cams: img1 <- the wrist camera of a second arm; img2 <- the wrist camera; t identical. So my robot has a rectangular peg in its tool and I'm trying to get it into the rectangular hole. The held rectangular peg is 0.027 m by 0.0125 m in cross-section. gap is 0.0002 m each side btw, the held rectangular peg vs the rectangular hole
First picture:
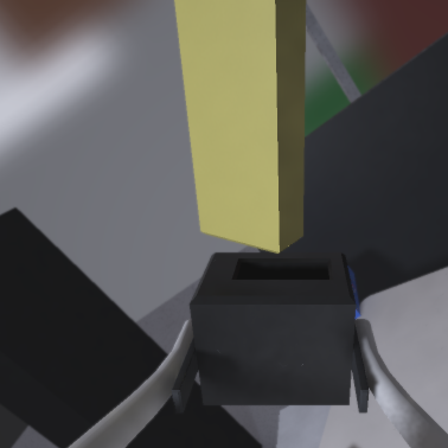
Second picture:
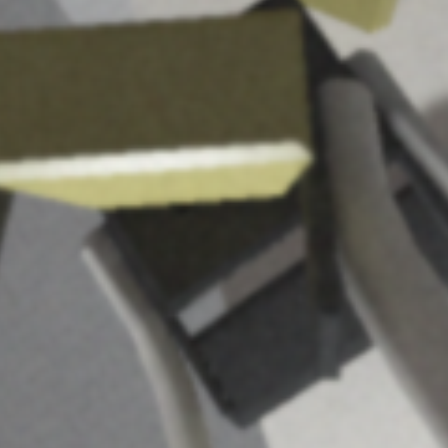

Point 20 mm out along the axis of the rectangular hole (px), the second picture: (226, 106)
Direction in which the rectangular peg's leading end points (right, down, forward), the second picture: [0.01, 0.23, 0.97]
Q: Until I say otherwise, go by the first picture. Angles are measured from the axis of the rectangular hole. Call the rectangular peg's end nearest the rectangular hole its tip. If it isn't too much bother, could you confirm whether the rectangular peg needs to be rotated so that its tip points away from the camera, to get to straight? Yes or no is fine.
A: No
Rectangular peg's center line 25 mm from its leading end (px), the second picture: (177, 146)
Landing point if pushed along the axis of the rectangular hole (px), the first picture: (253, 270)
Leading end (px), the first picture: (251, 237)
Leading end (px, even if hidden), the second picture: (184, 157)
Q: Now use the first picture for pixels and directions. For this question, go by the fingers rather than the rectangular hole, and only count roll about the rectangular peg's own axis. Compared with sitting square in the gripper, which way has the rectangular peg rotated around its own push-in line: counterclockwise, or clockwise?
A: It has rotated counterclockwise, by 4 degrees.
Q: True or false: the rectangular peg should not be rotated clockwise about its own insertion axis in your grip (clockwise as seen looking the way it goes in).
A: False
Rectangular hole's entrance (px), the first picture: (283, 268)
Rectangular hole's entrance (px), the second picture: (231, 121)
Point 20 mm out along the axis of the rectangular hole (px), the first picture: (282, 204)
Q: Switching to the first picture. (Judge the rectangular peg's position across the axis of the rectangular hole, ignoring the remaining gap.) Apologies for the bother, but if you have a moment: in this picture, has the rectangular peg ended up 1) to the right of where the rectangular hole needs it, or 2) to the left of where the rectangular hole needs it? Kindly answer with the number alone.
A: 2
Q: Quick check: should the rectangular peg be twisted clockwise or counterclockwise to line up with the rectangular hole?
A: counterclockwise
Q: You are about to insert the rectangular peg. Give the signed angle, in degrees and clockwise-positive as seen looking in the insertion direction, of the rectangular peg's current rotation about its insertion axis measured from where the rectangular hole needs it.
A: +30°
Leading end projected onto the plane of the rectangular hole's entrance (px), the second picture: (189, 163)
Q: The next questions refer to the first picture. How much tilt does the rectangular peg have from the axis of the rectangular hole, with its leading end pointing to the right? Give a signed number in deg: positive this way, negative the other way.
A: 0
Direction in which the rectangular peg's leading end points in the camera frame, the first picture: [-0.01, 0.87, 0.50]
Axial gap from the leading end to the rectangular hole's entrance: 10.7 mm
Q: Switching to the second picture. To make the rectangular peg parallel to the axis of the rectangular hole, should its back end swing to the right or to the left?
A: Left
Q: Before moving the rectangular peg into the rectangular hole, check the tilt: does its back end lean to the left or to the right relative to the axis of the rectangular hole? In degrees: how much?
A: 2° right
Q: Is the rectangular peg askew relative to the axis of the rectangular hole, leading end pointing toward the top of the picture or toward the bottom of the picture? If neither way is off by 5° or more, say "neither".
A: neither
